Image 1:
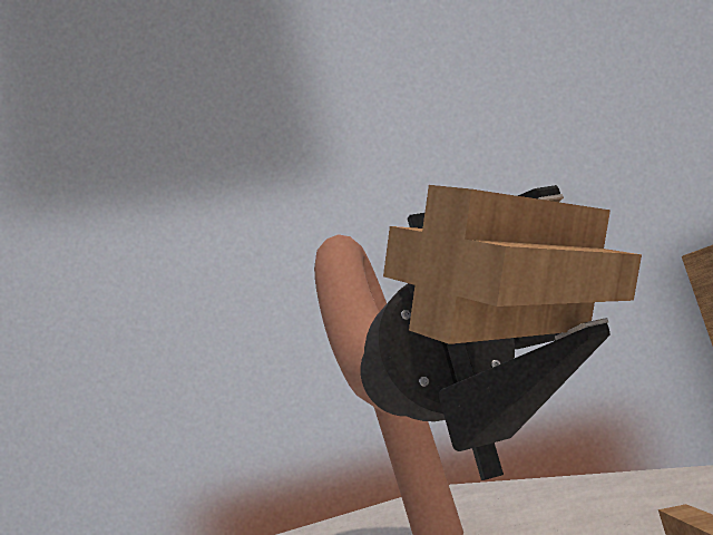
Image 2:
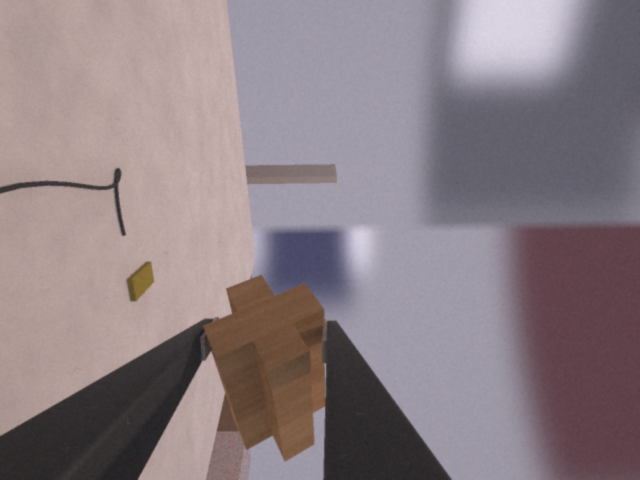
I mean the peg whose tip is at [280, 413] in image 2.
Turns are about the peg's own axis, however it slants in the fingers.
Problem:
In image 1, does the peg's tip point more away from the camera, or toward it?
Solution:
toward
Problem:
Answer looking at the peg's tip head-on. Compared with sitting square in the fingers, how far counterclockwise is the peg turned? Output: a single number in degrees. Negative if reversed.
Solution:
-31.0
